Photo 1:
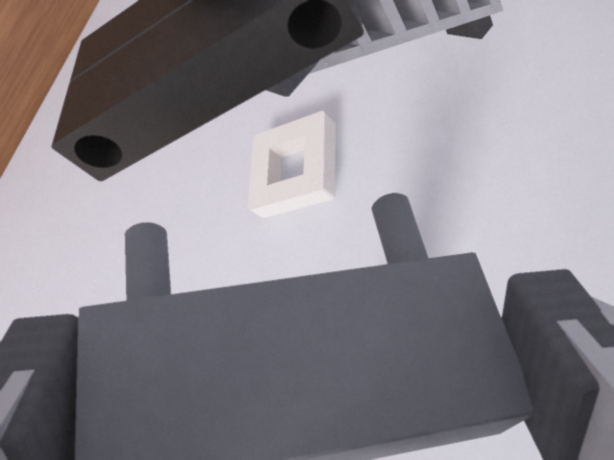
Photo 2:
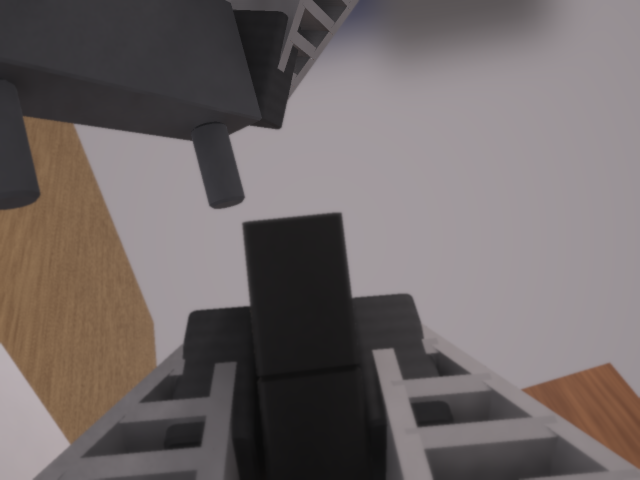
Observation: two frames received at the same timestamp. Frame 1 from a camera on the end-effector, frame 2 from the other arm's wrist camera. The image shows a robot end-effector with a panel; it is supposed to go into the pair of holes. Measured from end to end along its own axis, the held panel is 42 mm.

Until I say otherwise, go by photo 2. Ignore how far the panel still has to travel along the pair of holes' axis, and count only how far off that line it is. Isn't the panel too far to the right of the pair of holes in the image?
No
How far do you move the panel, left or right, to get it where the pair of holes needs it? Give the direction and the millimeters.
22.6 mm right
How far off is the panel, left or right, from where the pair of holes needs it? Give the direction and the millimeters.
22.6 mm left
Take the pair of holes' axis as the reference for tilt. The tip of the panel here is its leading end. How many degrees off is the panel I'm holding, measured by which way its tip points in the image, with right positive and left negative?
9°
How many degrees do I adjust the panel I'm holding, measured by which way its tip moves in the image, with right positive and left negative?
-9°
